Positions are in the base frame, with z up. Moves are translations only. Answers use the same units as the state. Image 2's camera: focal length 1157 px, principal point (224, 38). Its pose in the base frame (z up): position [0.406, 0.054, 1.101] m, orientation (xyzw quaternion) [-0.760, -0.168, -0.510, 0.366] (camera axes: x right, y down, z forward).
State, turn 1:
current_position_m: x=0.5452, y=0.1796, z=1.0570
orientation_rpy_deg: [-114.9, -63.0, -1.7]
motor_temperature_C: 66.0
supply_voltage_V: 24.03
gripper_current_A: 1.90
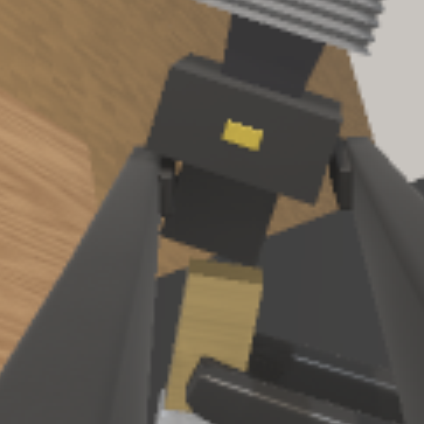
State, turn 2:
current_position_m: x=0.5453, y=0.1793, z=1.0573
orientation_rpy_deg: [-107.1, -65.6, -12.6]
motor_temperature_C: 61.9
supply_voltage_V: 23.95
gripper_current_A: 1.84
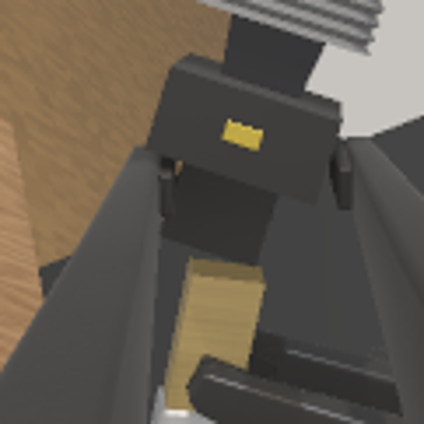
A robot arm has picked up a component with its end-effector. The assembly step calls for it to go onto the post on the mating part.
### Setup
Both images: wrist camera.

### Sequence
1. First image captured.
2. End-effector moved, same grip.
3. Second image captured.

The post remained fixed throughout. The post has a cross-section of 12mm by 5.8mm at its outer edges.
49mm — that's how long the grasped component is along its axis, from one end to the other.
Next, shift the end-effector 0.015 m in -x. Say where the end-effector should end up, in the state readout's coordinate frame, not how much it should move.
x=0.5303, y=0.1793, z=1.0573
